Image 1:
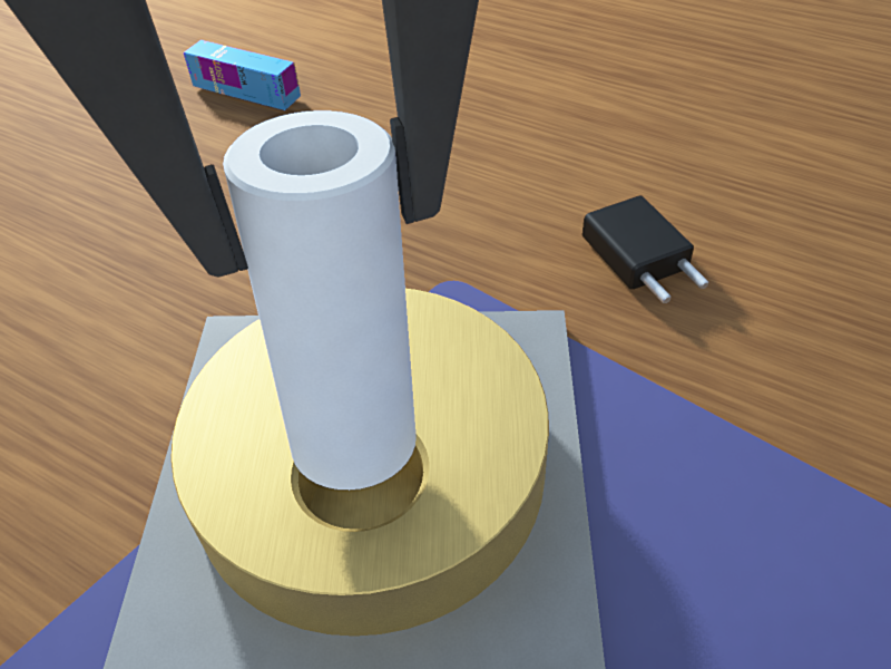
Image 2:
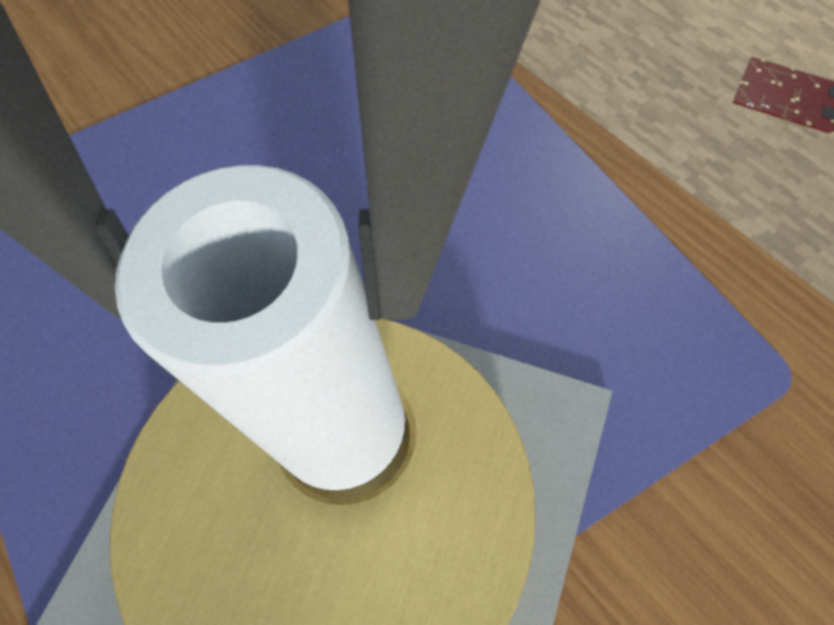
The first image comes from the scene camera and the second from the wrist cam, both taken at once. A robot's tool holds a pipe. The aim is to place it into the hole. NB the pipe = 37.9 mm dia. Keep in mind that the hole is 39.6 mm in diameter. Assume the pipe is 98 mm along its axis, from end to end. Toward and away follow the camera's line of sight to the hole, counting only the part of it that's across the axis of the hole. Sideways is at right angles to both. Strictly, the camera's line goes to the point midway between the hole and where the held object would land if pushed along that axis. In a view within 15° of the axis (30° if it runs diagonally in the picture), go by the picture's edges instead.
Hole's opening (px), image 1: (360, 469)
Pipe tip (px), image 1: (353, 438)
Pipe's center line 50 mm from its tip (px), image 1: (334, 313)
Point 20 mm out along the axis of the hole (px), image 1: (352, 431)
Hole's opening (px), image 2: (345, 433)
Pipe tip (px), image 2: (338, 422)
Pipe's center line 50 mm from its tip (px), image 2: (298, 363)
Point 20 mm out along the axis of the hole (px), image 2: (336, 410)
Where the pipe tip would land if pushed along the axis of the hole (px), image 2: (344, 438)
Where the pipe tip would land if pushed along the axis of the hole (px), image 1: (359, 465)
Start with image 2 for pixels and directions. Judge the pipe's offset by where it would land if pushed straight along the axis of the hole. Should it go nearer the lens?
No
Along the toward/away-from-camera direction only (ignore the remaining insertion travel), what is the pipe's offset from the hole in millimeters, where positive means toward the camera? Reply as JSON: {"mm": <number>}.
{"mm": 1}
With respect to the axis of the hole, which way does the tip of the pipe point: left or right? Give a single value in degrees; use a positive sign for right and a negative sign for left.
4
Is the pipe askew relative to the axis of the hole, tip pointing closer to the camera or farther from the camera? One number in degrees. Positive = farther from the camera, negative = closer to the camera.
3
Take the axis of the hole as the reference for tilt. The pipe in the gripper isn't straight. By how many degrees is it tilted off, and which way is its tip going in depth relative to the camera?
3°, tip away from the camera
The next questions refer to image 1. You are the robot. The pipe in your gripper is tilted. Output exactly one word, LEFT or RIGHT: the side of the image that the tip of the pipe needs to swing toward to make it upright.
RIGHT
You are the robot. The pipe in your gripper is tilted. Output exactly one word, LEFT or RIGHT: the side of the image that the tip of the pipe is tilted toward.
LEFT
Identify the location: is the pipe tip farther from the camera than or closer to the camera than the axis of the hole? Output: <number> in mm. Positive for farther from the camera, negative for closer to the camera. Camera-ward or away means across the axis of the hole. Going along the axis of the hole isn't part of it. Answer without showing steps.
2
